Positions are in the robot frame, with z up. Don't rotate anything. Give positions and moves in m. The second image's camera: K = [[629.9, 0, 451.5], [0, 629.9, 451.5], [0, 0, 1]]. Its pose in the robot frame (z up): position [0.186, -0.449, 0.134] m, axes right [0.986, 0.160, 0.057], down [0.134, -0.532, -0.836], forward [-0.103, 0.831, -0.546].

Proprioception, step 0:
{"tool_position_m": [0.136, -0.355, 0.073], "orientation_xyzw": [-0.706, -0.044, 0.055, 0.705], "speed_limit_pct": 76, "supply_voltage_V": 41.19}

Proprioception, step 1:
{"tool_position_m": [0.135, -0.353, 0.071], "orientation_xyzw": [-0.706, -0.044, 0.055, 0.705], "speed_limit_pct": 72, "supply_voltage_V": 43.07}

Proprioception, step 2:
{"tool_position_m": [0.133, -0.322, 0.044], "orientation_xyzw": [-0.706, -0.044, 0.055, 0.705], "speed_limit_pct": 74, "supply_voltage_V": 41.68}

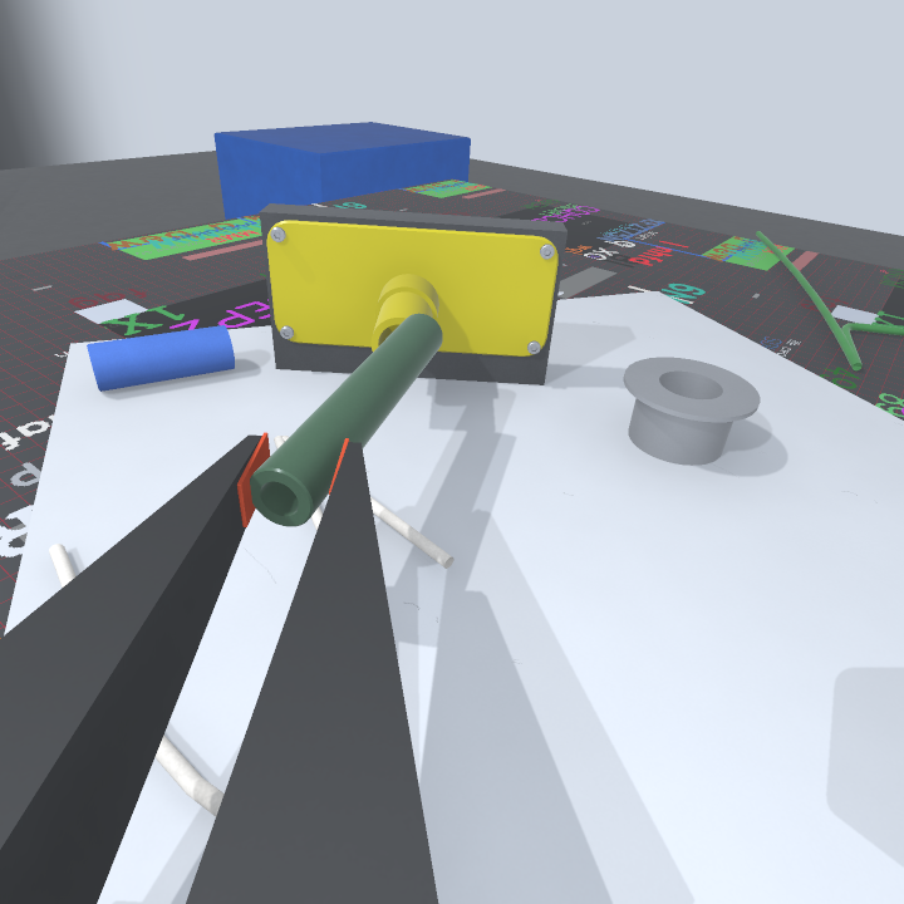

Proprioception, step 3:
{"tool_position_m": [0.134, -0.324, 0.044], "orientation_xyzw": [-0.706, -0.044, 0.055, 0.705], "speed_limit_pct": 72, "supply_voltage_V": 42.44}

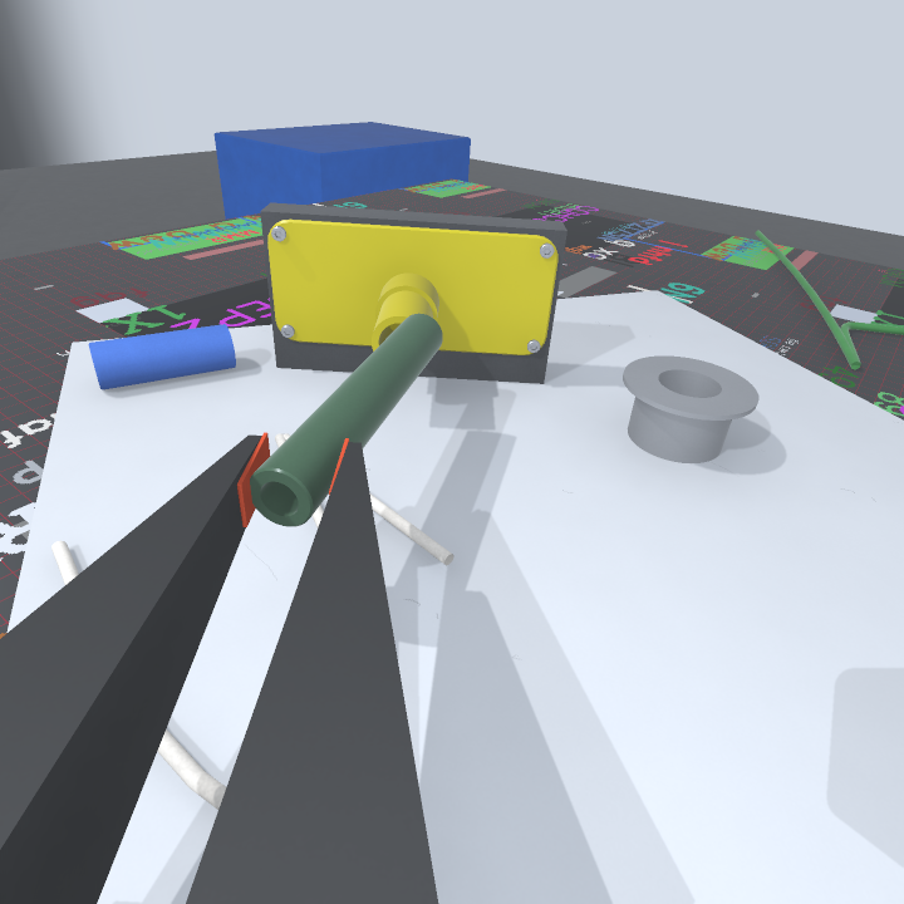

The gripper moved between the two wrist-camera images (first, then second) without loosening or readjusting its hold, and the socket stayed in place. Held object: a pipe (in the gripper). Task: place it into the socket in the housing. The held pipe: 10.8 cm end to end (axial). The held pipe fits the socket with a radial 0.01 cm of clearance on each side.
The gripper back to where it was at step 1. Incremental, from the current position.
[0.001, -0.029, 0.027]
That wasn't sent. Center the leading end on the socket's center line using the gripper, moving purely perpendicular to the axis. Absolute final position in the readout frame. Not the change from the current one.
[0.126, -0.325, 0.038]
